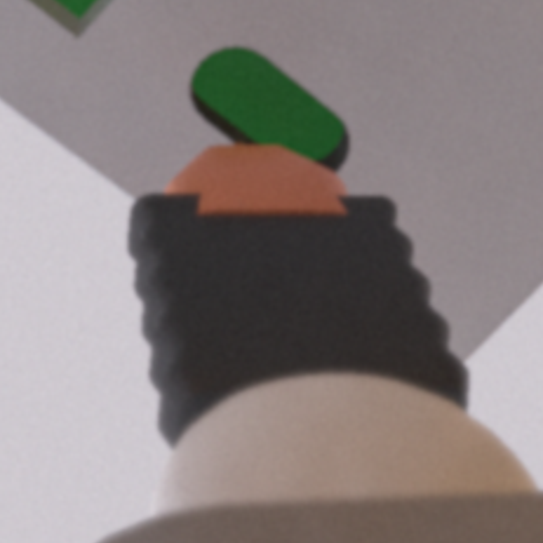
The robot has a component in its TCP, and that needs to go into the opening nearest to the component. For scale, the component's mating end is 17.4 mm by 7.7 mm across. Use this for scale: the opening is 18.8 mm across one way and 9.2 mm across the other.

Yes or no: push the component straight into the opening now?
No. Swing the component's rear end 5° left and 6° toward the camera, pivoting on its leading end. Turn it 36° clockwise, as seen from its rear end. Shift the component 3 mm right. Then guide it straight in.

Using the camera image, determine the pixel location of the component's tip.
[244, 164]

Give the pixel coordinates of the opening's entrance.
[271, 117]

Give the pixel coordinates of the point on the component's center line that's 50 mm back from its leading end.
[349, 507]

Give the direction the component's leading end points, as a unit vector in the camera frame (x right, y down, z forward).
[-0.24, -0.46, 0.86]

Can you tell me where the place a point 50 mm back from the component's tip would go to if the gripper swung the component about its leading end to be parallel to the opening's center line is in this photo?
[284, 460]

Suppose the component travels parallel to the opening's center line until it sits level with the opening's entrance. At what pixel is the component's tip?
[238, 119]
